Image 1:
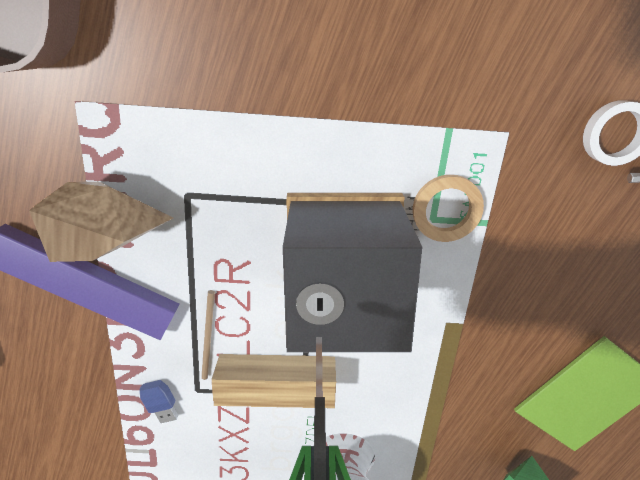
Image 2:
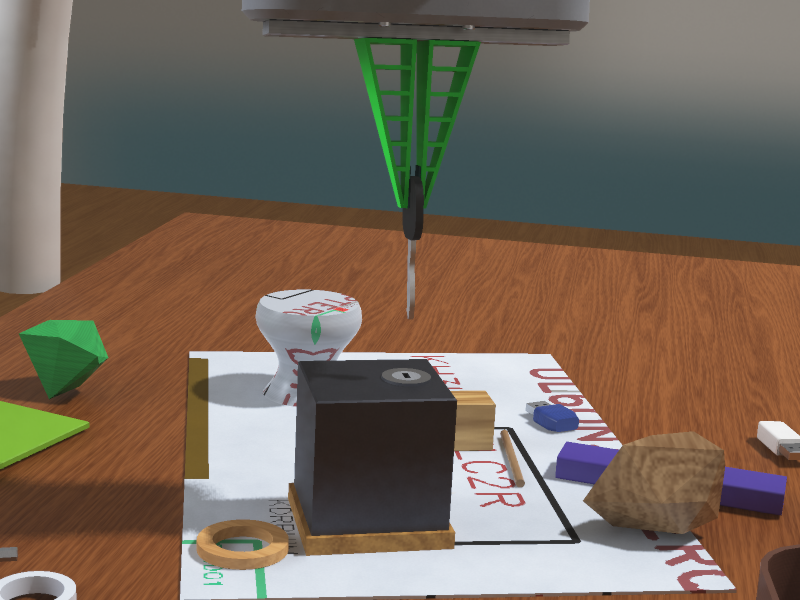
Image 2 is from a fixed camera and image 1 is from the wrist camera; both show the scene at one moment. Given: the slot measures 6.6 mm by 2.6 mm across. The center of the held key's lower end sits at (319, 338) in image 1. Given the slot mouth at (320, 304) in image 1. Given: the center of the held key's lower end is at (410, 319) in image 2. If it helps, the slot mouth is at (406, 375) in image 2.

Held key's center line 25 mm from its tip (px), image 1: (319, 391)
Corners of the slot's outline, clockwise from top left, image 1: (317, 298), (323, 298), (323, 311), (317, 311)
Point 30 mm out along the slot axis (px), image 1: (320, 347)
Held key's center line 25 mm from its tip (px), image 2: (411, 259)
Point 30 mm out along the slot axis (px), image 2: (410, 307)
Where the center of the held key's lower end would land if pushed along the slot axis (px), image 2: (407, 376)
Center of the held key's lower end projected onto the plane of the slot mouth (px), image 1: (319, 303)

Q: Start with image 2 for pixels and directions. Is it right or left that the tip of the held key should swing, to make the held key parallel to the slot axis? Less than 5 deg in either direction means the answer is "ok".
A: ok

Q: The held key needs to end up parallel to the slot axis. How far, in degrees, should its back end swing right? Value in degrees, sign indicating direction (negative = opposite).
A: 2

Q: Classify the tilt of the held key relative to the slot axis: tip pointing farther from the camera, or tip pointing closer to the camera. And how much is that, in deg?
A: 7 deg closer

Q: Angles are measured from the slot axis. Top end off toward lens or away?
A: away
